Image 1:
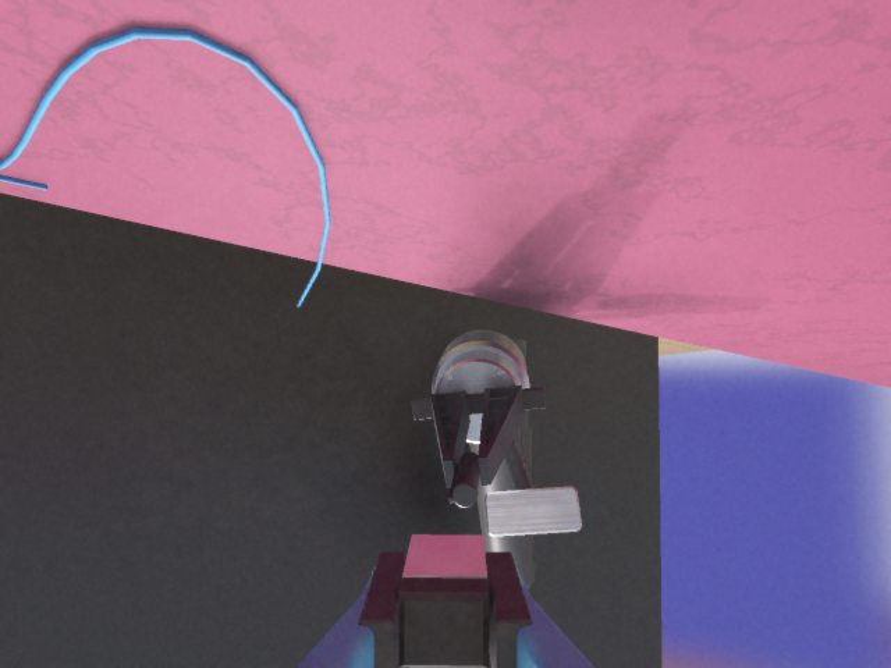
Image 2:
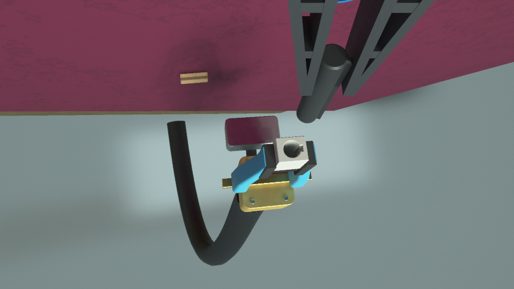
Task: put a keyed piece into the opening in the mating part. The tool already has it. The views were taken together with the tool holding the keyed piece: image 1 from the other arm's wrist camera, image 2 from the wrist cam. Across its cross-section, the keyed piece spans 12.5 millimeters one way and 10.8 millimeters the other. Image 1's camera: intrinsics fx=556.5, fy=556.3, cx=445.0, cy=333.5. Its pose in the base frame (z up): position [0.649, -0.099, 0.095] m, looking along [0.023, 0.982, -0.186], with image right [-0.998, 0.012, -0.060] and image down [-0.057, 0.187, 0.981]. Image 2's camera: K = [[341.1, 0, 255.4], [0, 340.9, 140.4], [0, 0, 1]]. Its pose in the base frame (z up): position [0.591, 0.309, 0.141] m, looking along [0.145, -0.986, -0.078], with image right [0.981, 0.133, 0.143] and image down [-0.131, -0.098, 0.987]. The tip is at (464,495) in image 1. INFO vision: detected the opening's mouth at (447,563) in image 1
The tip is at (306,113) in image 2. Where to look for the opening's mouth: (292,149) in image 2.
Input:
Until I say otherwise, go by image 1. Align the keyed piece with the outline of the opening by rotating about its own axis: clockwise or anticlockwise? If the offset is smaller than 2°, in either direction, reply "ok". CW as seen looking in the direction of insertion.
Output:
Anticlockwise
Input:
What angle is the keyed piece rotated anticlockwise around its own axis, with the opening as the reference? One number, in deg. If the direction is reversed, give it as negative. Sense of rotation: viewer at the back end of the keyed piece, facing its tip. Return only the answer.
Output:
-21
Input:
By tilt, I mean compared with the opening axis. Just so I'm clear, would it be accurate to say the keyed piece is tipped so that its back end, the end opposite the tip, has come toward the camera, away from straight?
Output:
Yes
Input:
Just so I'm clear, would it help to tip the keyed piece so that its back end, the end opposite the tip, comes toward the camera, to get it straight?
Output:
No
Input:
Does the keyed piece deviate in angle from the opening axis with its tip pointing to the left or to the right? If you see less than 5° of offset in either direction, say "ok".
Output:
ok
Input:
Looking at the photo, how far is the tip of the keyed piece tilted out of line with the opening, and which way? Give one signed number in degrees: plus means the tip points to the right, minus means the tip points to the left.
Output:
-4°
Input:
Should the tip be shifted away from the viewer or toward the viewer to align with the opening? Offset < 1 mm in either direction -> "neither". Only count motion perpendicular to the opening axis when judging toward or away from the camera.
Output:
Away
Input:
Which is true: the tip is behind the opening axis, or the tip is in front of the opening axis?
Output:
In front
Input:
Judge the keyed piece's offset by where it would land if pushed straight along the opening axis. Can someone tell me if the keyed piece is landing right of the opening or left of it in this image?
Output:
It's landing right of it.
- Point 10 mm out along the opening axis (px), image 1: (447,550)
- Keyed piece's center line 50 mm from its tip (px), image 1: (470,464)
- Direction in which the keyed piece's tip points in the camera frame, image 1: [-0.09, 0.03, -1.00]
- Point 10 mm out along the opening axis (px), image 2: (295,145)
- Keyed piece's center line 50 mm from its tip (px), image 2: (330,62)
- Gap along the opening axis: 65.4 mm
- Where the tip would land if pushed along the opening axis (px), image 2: (283,147)
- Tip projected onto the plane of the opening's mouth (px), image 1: (467,559)
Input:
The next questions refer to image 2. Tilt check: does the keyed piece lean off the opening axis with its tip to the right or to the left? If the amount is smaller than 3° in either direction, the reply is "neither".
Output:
Right
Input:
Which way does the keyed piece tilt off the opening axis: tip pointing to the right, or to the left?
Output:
Right
